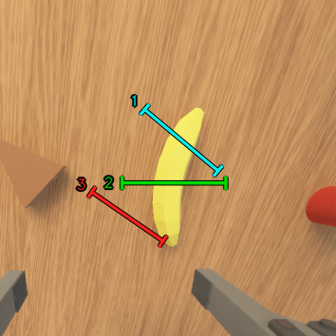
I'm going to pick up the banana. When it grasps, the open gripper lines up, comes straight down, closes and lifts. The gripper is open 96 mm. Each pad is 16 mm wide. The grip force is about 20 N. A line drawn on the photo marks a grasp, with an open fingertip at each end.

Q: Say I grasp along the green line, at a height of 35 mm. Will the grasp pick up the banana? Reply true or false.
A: false
